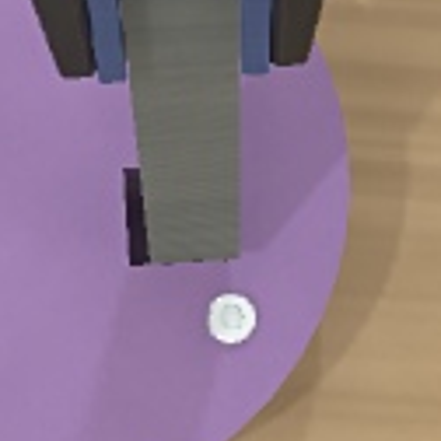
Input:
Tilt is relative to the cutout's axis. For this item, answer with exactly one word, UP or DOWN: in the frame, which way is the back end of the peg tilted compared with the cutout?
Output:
UP
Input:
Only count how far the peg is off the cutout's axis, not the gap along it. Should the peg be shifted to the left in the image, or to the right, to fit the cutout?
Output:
It should be shifted to the left.
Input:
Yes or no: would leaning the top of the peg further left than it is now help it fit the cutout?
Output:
no
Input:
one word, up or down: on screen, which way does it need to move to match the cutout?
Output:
up
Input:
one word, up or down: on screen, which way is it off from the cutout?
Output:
down
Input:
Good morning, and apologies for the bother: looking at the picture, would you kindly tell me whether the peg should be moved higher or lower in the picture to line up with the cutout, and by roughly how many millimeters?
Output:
Higher, by 1 mm
